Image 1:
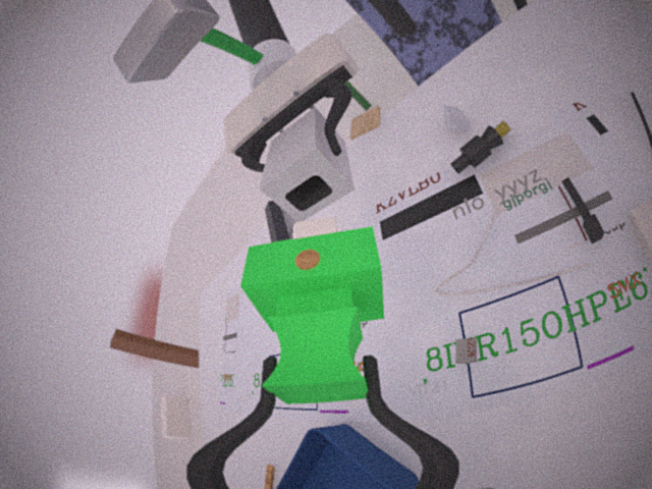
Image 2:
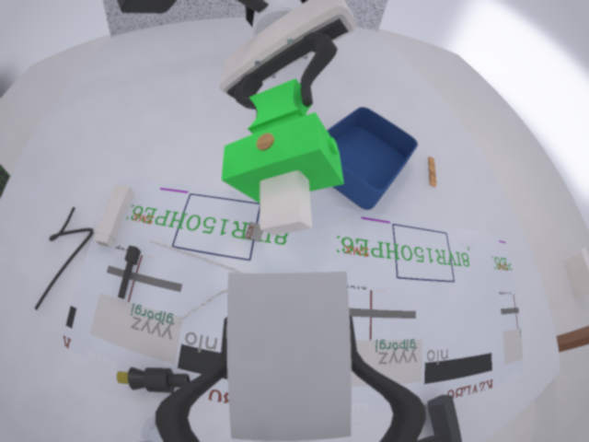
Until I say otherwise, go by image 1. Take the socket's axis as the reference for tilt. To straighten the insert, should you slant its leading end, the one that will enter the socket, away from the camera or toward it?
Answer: toward
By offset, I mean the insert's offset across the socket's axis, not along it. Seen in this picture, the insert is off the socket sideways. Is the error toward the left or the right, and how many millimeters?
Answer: Toward the right, 5.3 mm
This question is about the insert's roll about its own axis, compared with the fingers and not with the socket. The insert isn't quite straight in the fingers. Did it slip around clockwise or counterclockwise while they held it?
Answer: It slipped around counterclockwise, 11 degrees.
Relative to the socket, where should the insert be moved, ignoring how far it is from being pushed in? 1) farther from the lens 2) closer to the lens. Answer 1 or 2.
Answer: 2
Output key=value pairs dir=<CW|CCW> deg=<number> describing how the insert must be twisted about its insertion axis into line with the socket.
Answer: dir=CCW deg=27
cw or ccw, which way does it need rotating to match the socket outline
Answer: ccw
